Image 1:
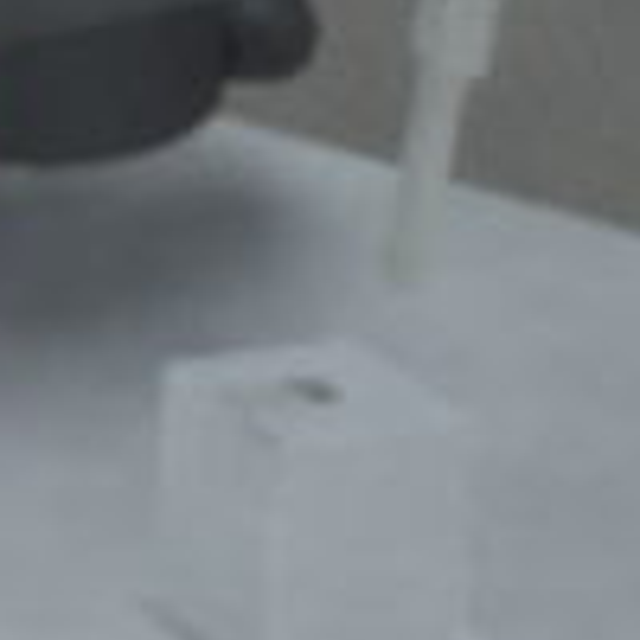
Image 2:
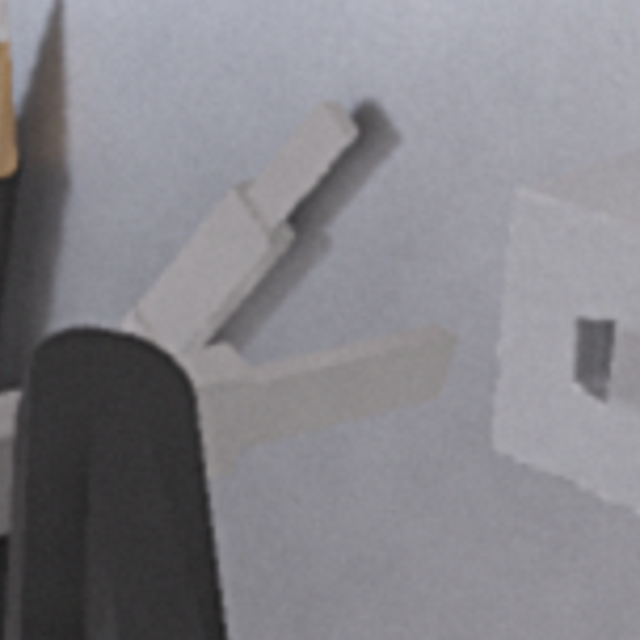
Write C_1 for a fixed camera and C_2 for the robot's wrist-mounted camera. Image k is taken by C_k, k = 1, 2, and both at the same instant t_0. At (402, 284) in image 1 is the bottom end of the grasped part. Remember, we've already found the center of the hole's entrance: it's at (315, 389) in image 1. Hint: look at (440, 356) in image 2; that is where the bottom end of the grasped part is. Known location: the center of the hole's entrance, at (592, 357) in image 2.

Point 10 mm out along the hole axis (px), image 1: (321, 243)
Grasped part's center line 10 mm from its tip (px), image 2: (304, 390)
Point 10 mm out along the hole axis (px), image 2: (481, 403)
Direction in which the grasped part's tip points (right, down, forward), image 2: [0.87, -0.22, 0.45]
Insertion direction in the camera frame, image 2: [0.77, -0.29, 0.57]
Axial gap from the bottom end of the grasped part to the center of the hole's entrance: 6.4 mm
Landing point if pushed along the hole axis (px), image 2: (510, 329)
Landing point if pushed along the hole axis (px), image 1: (398, 377)
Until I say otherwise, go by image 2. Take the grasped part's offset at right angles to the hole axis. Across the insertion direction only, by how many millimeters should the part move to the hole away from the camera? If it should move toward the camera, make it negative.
-5.2 mm
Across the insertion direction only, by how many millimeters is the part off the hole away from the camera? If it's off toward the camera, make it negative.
+5.2 mm
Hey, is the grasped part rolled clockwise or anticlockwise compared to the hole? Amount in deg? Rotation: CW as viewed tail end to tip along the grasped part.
Clockwise, 15°
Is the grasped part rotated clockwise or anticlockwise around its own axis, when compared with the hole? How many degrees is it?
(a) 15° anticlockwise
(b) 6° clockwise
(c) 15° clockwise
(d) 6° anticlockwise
c
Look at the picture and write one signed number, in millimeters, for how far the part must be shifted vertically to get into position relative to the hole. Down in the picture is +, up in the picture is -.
+3.4 mm
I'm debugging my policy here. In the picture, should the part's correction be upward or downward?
Downward
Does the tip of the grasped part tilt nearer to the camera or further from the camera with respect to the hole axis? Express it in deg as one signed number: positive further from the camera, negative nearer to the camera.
-8
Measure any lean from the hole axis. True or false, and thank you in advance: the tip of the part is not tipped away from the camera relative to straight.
True
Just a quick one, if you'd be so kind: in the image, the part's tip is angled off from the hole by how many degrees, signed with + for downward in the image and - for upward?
+6°
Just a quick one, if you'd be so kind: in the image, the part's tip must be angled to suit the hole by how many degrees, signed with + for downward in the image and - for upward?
-6°
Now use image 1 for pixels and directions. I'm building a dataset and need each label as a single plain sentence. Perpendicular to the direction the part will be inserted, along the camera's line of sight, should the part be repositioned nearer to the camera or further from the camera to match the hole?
It should be repositioned nearer to the camera.
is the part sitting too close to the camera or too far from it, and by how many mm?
too far from the camera, 3.0 mm
